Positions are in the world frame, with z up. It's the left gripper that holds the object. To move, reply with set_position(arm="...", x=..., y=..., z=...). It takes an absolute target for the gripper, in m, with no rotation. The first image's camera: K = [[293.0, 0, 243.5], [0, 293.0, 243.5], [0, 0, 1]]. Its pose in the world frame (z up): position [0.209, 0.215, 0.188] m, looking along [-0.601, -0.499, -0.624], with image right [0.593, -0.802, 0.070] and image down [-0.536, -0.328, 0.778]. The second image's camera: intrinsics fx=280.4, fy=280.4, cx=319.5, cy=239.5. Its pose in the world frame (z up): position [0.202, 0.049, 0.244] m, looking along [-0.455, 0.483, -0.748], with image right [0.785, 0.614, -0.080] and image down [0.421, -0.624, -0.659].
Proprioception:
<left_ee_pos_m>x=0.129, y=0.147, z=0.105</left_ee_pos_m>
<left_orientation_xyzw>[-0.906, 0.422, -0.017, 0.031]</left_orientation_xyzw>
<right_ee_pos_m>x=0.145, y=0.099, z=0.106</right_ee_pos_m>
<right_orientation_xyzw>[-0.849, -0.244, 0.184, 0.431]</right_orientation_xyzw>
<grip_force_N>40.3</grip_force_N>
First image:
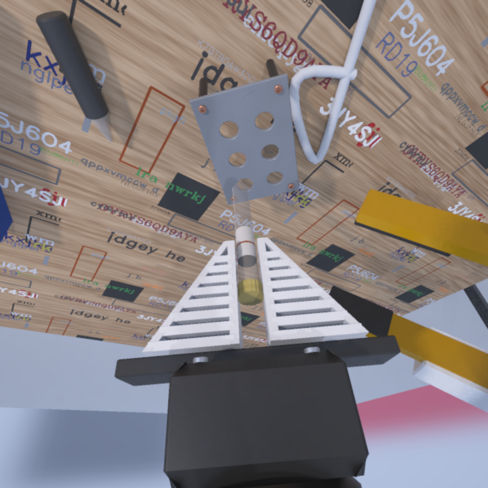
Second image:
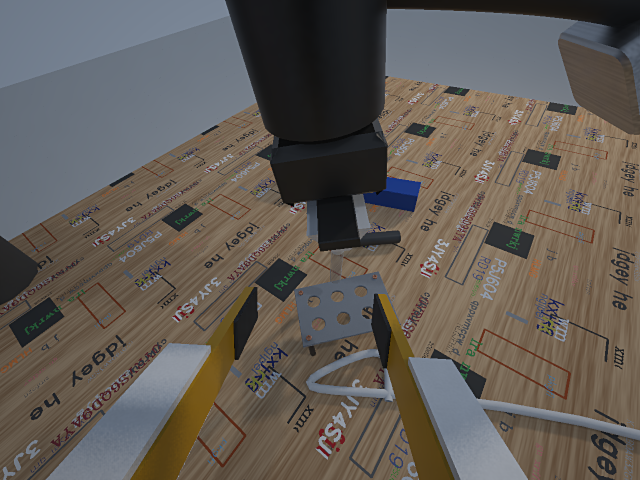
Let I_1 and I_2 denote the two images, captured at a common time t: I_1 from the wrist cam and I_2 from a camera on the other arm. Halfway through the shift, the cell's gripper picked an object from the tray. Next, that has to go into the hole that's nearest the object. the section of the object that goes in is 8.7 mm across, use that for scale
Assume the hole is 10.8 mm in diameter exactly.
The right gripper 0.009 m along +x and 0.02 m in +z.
set_position(arm="right", x=0.154, y=0.099, z=0.126)
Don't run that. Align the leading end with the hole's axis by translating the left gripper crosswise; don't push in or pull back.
set_position(arm="left", x=0.130, y=0.147, z=0.105)
